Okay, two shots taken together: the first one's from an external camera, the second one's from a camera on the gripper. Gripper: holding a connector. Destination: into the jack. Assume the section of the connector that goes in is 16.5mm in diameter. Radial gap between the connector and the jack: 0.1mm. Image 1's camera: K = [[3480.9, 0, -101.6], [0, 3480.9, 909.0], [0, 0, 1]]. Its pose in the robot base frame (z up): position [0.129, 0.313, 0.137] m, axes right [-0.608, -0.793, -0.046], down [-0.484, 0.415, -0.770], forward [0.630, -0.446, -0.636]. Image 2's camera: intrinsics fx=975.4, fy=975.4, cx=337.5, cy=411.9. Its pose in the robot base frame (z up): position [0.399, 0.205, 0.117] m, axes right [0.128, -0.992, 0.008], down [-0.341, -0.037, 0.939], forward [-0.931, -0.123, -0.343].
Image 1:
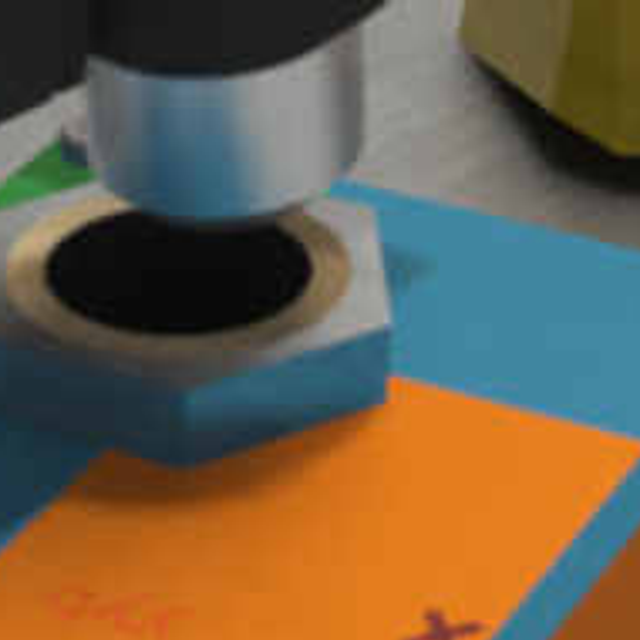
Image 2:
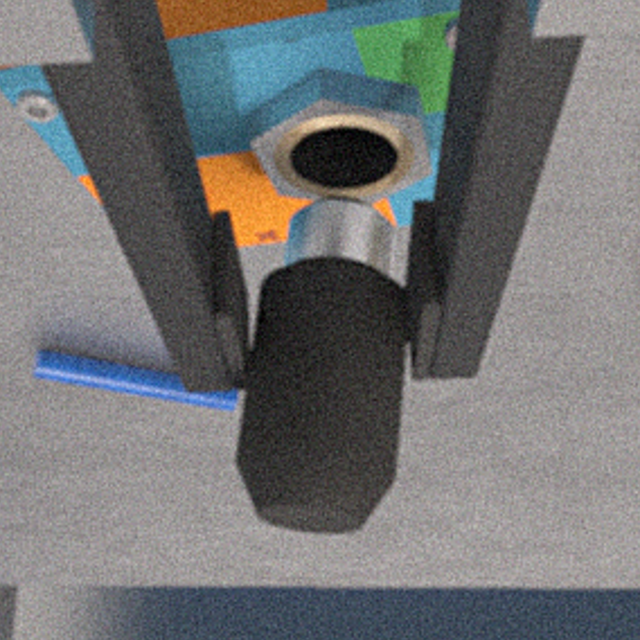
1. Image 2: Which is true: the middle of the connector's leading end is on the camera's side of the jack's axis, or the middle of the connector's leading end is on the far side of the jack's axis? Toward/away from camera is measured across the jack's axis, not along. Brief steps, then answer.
Image 2: tip at x=343, y=217, jack at x=343, y=159
Image 1: tip at x=229, y=177, jack at x=177, y=269
Let g be the gap along the axis, d the offset away from image 2's camera, and s the offset to the right in image 2
s ≈ -0.1 mm
In image 2 it looks 8.6 mm out along the axis: 0.82 g + 0.57 d = 8.6
In image 1 it looks 5.4 mm out along the axis: 0.87 g - 0.32 d + 0.37 s = 5.4
Solving: g = 7.7 mm, d = 4.0 mm
Final answer: far side
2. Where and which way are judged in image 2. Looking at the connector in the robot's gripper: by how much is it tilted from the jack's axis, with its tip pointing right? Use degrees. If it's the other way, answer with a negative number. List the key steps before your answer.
Tip at x=343, y=217
30 mm back along its center line: x=323, y=398
If it were straight, that would be at x=345, y=400
The difference has a component of 22.3 px left
At about 7.01 px/mm, that's 22.3 / 7.01 = 3.2 mm
Its tail end leans asin(3.2 / 30) = 6° that way, so its tip points right
Final answer: 6
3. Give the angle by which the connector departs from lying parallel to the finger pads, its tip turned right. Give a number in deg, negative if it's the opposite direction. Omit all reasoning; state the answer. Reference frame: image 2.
9
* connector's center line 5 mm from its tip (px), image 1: x=223, y=104
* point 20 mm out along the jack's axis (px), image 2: x=345, y=276
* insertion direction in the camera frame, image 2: [-0.01, -0.94, 0.34]
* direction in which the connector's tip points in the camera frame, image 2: [0.10, -0.93, 0.35]
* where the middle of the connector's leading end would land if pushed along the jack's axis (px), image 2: x=343, y=174
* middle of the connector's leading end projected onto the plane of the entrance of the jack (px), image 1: x=227, y=290
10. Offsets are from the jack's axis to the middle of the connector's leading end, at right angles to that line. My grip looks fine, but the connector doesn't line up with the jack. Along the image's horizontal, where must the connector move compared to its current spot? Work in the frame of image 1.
To the left of it.
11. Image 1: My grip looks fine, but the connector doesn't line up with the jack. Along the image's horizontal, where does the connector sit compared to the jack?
To the right of it.
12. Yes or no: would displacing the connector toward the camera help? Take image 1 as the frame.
No
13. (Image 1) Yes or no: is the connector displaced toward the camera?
Yes
